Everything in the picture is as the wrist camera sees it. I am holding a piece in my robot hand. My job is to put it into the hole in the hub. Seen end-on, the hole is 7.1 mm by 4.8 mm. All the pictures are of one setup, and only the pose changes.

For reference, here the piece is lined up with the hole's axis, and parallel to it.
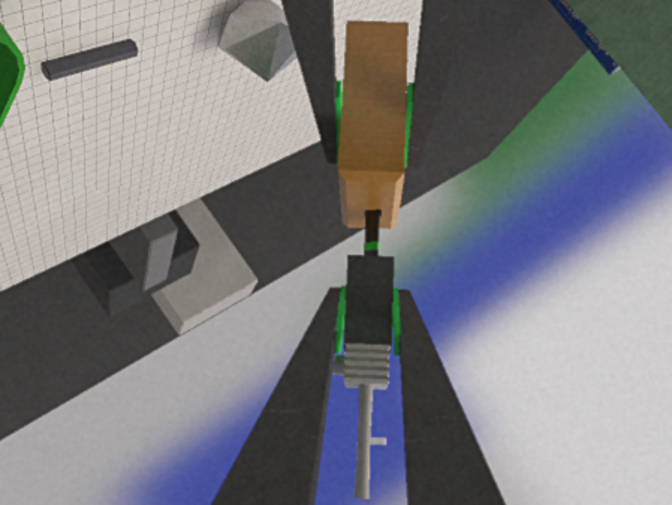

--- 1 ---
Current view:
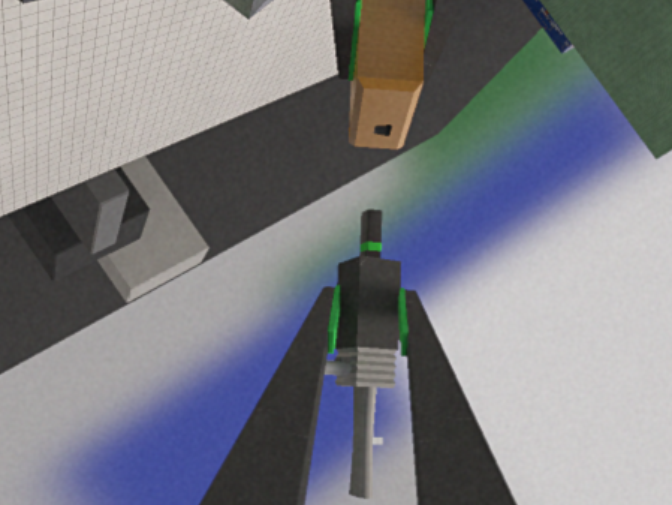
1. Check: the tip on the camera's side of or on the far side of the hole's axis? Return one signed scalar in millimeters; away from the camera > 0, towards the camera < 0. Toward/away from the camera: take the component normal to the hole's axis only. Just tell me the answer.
2

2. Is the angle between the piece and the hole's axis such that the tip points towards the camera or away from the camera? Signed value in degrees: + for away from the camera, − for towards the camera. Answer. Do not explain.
-4
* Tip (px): (371, 211)
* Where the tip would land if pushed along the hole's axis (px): (374, 133)

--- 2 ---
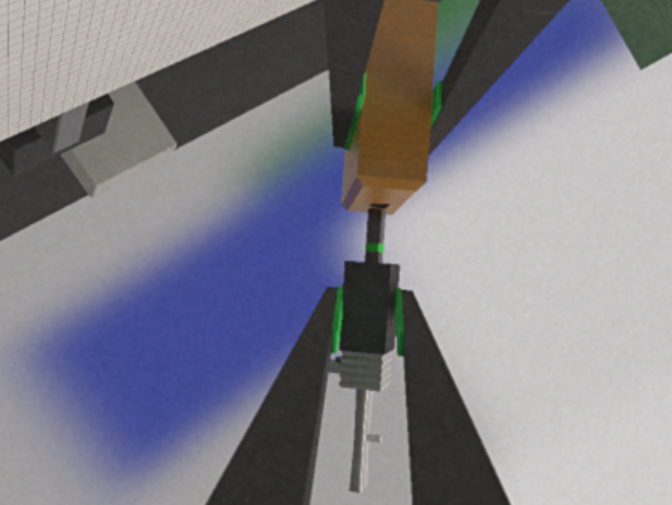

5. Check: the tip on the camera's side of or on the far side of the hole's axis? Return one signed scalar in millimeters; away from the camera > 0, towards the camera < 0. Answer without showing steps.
3

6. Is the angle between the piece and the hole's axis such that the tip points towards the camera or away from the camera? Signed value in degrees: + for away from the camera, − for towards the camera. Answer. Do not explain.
-6
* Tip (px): (376, 209)
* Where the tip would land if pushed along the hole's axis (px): (376, 208)
